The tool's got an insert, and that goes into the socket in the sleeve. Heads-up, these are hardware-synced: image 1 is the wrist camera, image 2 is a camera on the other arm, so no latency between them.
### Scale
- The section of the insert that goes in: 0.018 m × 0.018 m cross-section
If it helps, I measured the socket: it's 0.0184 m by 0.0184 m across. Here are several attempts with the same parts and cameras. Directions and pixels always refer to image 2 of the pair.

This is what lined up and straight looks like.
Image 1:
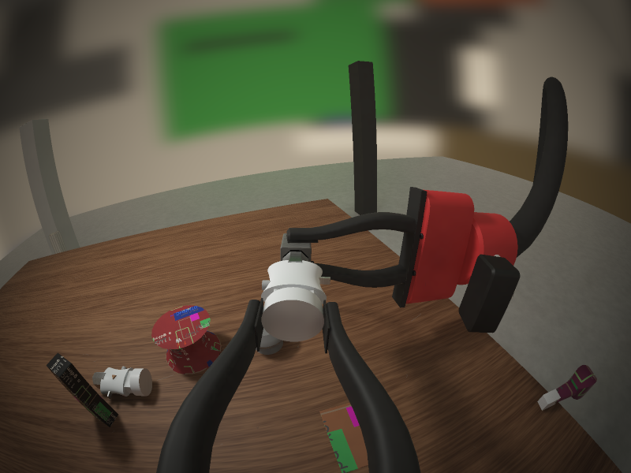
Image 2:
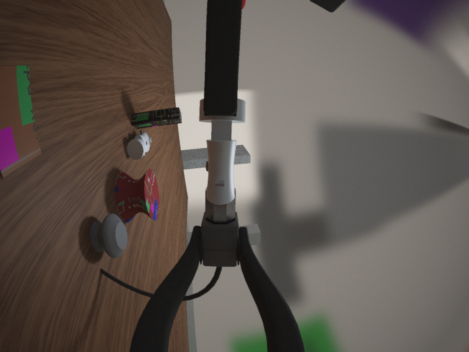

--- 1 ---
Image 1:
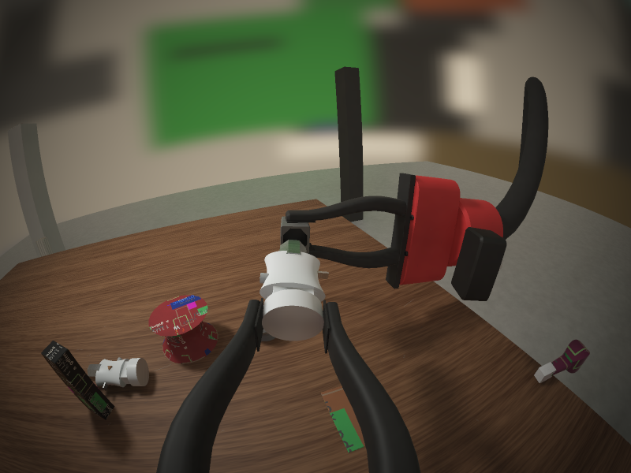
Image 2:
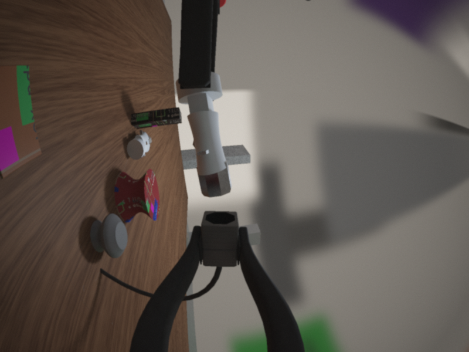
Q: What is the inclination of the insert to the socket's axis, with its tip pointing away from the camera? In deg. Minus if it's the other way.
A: -1
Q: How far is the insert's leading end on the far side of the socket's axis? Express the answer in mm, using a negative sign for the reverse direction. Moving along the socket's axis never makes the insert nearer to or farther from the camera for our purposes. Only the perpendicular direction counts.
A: 2
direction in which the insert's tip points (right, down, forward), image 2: [0.16, 0.97, 0.20]
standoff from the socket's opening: 16 mm
